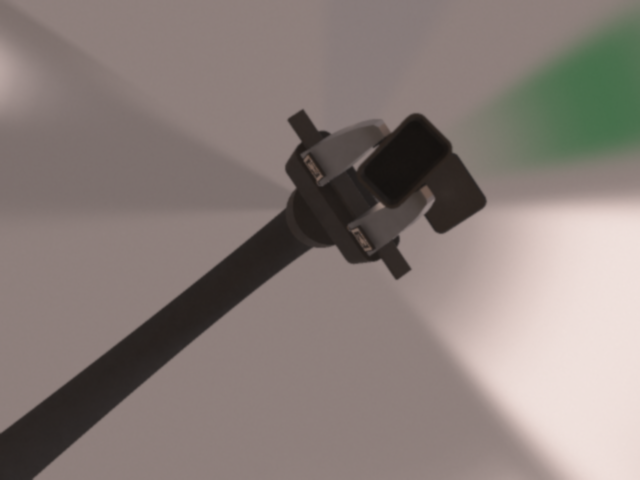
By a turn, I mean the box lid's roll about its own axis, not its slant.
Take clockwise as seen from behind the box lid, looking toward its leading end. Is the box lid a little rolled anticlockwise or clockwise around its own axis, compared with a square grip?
Clockwise
